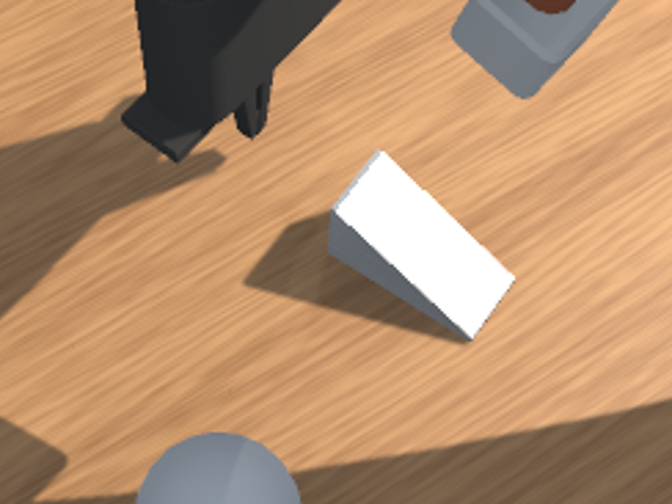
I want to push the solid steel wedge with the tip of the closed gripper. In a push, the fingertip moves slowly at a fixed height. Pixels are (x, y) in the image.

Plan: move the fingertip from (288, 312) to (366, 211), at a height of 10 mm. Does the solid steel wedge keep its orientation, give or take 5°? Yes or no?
No
